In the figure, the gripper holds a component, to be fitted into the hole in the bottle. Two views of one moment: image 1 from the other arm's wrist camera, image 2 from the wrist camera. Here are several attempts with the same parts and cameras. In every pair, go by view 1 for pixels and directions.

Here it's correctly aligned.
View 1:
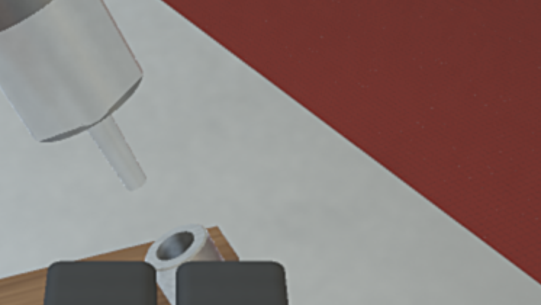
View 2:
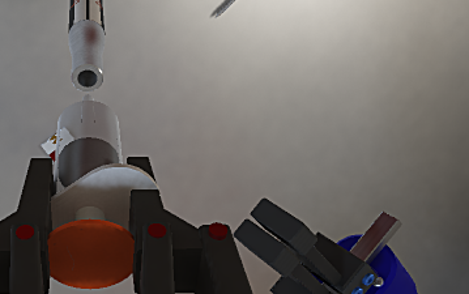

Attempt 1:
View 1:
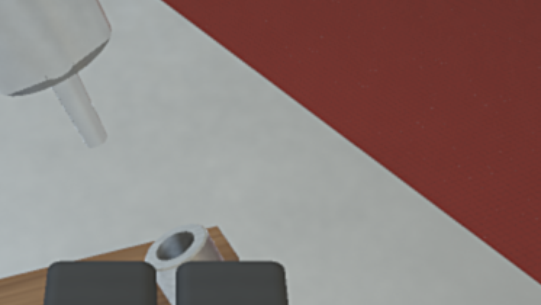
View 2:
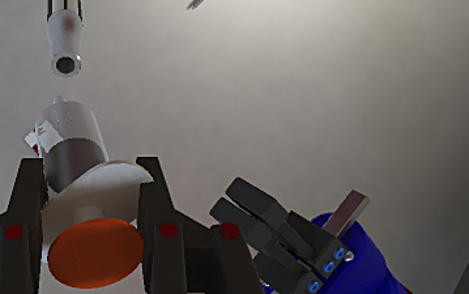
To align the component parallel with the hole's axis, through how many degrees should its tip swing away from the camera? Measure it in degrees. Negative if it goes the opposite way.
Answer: -6

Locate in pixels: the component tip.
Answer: [96, 140]

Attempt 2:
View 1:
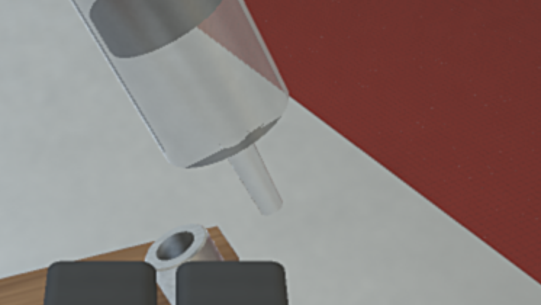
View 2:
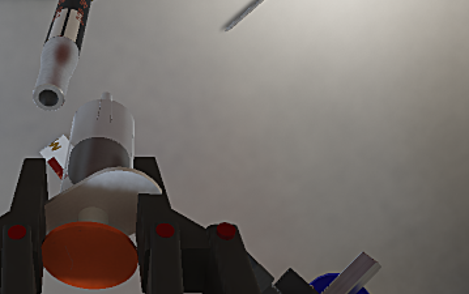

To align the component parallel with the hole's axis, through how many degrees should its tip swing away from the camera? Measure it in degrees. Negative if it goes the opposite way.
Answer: -1

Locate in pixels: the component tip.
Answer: [271, 207]
